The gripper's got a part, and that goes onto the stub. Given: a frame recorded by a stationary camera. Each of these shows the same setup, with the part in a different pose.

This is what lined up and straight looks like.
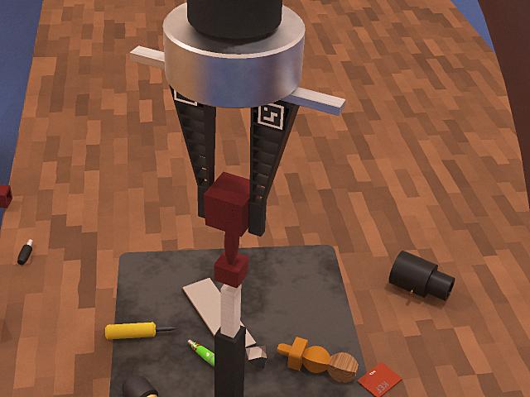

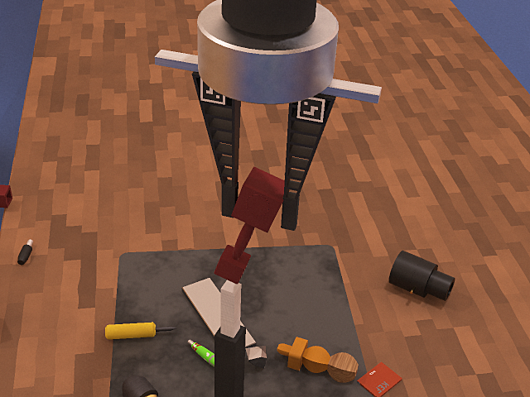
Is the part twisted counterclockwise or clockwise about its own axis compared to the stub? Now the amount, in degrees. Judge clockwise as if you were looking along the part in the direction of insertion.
counterclockwise, 9 deg

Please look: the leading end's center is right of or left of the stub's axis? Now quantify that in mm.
left, 1.5 mm

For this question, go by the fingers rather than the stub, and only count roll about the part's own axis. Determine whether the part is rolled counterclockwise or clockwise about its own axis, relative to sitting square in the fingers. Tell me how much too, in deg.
counterclockwise, 1 deg
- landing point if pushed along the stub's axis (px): (228, 285)

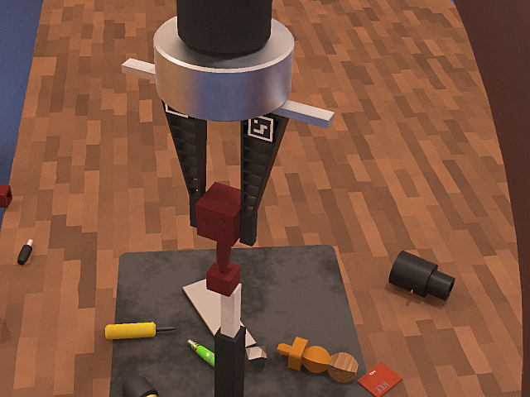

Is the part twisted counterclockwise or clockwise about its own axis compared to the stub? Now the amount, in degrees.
0 deg

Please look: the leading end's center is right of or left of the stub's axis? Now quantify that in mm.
left, 5.4 mm

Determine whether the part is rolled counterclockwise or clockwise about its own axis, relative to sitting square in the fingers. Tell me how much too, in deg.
0 deg
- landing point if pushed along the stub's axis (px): (223, 286)

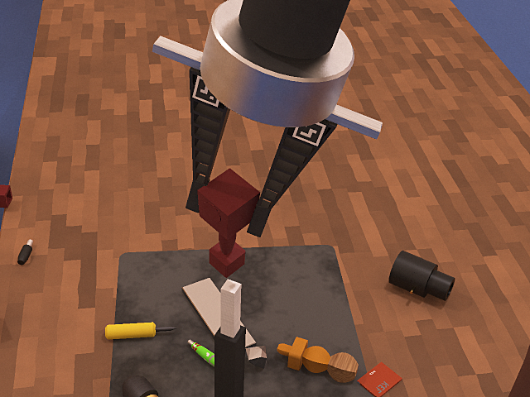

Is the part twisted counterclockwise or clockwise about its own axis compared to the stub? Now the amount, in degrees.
clockwise, 20 deg

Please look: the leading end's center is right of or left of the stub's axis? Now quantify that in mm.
left, 3.2 mm

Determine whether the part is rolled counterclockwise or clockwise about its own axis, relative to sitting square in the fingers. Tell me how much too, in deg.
clockwise, 27 deg
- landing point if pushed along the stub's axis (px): (226, 282)

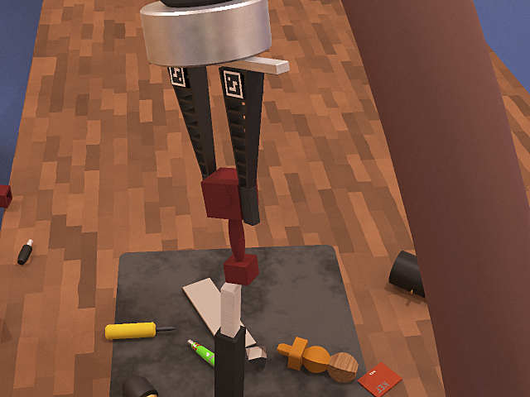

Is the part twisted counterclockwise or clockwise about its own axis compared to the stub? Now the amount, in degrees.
0 deg

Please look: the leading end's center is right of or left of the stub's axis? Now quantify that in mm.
right, 7.9 mm

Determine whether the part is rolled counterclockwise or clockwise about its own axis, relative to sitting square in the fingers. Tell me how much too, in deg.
counterclockwise, 23 deg
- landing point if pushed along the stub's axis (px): (242, 286)

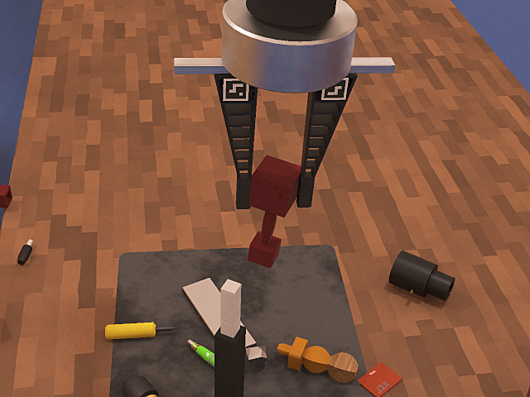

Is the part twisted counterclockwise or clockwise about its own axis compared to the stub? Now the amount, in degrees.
counterclockwise, 4 deg

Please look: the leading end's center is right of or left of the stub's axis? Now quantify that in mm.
right, 22.0 mm

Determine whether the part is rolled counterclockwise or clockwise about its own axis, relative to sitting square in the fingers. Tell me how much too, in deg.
clockwise, 28 deg
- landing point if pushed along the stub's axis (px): (262, 264)

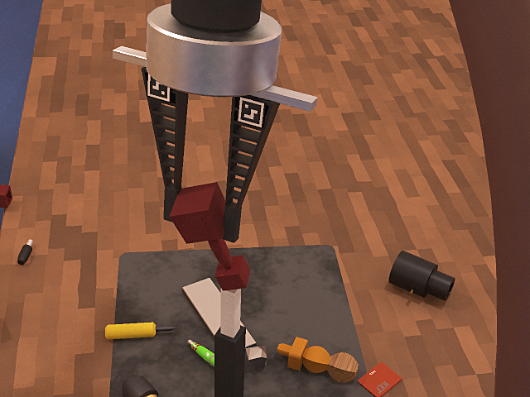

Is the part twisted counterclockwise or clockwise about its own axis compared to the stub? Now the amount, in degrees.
counterclockwise, 15 deg

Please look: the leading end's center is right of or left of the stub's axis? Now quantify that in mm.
right, 3.8 mm

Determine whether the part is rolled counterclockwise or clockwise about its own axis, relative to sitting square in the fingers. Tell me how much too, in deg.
counterclockwise, 16 deg
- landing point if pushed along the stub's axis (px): (236, 286)
